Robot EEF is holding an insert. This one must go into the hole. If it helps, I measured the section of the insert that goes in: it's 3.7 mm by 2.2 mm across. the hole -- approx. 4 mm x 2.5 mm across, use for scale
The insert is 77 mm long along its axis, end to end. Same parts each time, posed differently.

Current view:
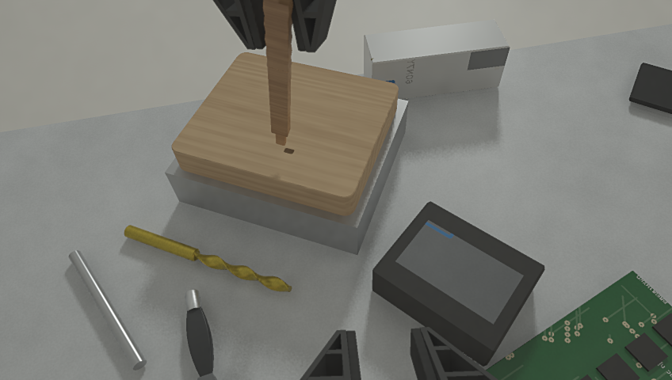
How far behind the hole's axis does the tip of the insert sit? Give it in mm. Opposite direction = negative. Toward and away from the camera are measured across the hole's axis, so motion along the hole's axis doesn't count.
-1

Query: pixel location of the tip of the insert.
x=281, y=142

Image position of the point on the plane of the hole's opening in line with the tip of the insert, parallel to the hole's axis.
x=283, y=154

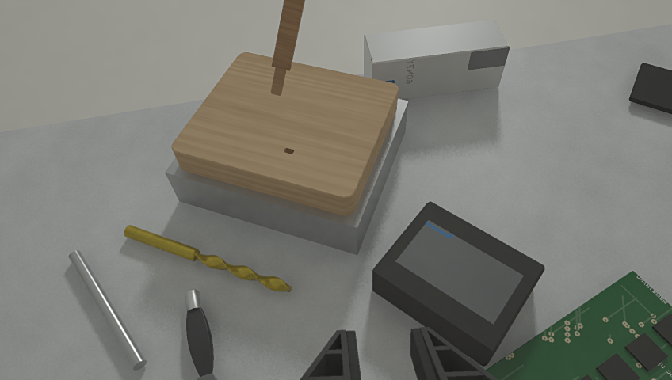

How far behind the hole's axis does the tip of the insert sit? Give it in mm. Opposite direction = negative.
-1

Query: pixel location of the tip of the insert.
x=275, y=93

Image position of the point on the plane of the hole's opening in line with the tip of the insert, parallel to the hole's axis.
x=286, y=153

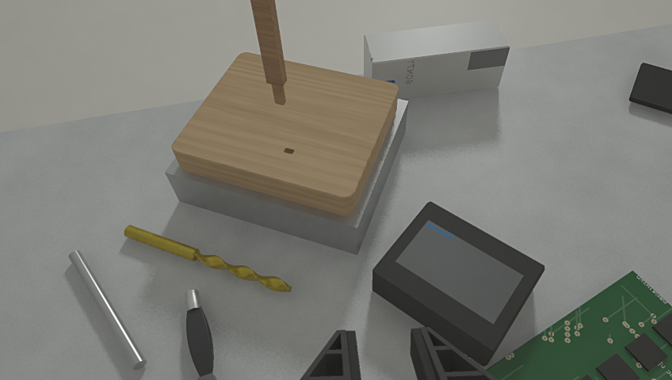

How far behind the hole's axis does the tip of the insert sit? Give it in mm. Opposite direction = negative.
0

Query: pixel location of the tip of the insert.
x=280, y=102

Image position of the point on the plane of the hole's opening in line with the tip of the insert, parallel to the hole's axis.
x=289, y=151

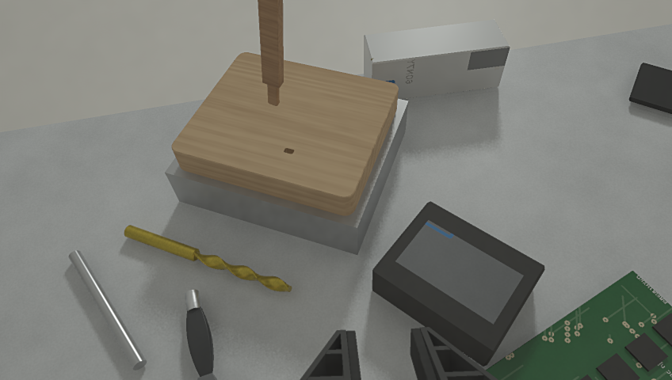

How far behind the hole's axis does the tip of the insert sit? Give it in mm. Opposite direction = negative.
-3

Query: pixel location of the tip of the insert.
x=273, y=103

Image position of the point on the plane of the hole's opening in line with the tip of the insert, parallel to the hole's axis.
x=284, y=157

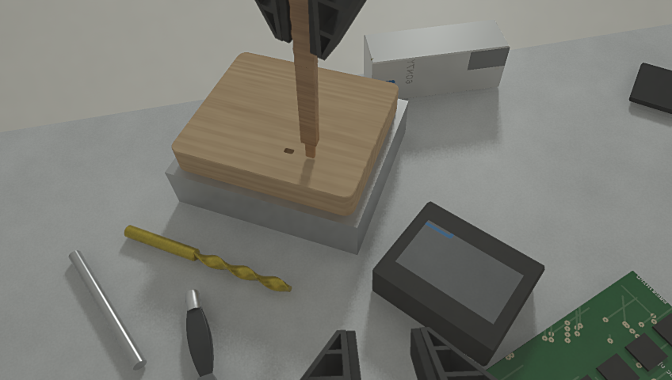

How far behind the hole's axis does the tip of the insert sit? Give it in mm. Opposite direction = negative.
-5

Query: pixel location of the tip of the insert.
x=310, y=155

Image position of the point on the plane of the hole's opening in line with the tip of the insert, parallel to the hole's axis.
x=310, y=157

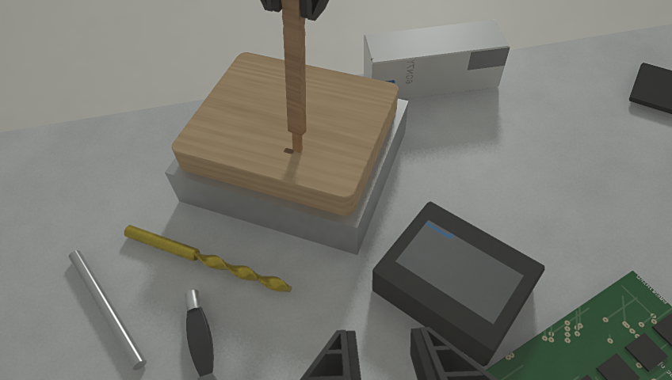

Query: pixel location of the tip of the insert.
x=297, y=150

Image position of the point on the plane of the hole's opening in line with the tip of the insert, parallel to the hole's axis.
x=297, y=150

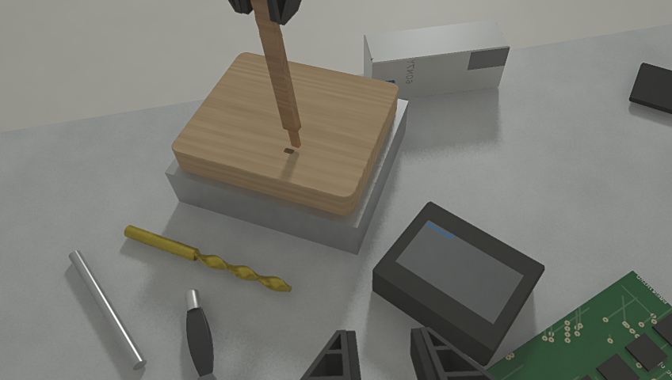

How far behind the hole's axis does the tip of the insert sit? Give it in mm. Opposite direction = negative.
+1

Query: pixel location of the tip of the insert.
x=296, y=145

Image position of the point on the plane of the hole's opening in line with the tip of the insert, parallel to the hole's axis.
x=296, y=148

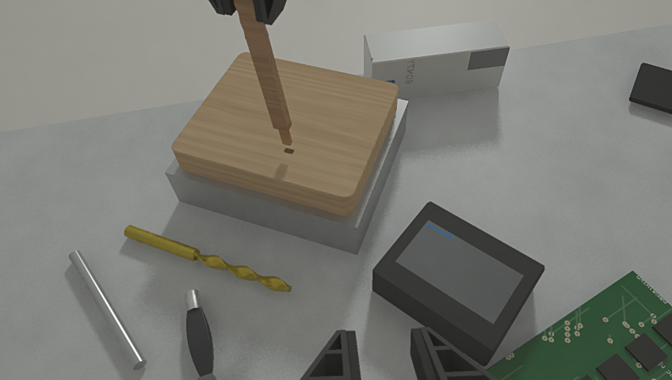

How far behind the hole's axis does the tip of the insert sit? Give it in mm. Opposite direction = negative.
0

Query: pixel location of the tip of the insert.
x=287, y=143

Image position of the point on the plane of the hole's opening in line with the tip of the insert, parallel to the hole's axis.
x=288, y=151
